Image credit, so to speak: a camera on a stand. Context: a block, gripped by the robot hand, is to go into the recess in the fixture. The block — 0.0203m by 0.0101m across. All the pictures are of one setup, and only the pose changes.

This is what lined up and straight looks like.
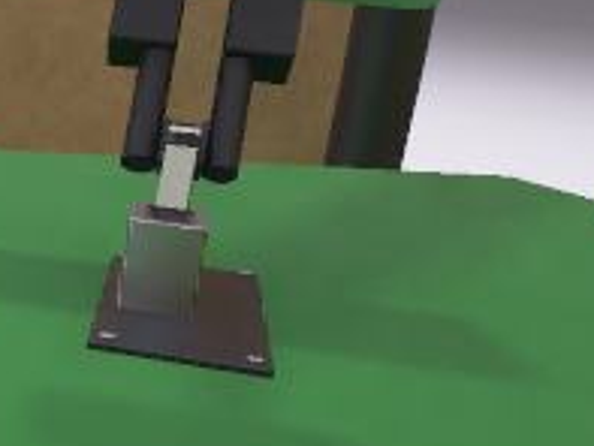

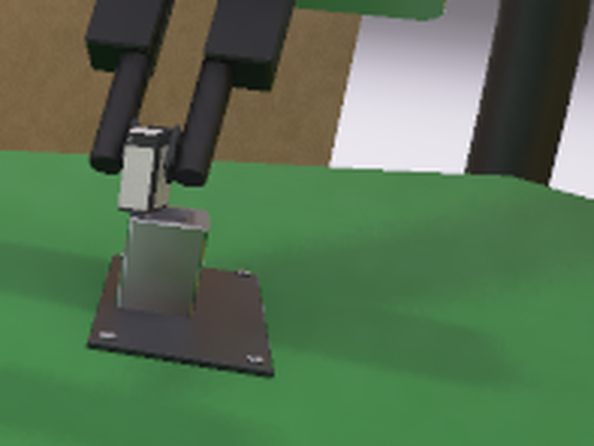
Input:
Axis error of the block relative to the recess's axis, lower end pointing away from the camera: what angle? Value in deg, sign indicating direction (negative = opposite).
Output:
-1
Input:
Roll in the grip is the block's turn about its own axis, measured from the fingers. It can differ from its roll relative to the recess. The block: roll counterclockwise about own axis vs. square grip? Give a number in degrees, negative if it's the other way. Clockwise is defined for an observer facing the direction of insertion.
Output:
-7
